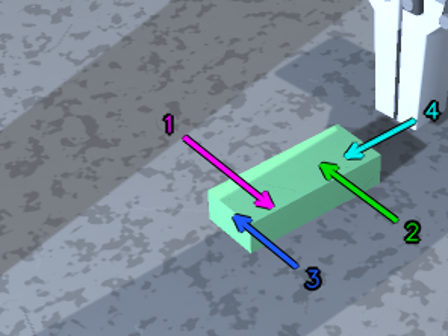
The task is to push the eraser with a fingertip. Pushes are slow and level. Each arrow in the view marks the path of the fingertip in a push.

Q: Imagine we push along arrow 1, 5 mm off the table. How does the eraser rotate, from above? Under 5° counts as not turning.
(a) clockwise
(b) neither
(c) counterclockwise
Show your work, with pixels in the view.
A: The push goes from [185, 138] to [270, 205].
In the view, it goes mostly right.
The center of mass is at [295, 186].
The push's line passes below the center of mass.
Pushing right, below the center of mass, turns it counterclockwise.
Answer: c
